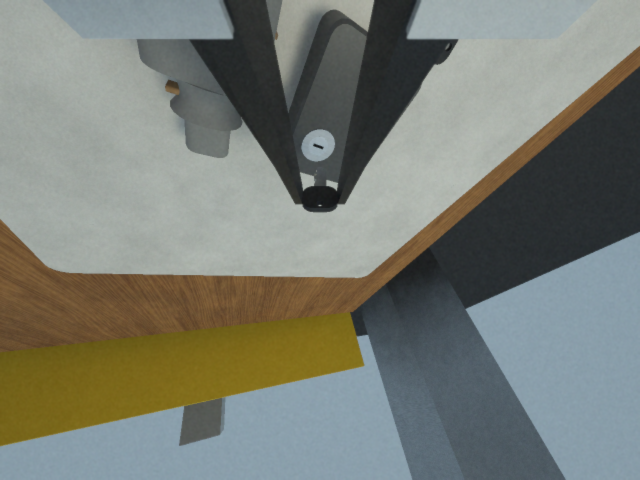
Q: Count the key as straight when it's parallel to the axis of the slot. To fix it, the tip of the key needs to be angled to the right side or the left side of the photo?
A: It needs to be angled to the left side.
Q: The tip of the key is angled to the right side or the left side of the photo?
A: It is angled to the right side.
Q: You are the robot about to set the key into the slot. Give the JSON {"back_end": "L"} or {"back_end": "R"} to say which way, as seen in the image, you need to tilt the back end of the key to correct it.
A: {"back_end": "R"}
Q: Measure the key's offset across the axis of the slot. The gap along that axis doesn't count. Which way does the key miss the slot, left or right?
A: left
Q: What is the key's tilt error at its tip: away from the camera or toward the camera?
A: The tip is off by 8° away from the camera.
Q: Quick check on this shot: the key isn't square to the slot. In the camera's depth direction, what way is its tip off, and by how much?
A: Away from the camera, 8°
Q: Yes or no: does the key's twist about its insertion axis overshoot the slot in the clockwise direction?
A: No
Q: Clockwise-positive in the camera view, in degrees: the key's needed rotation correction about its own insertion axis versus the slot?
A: 26°
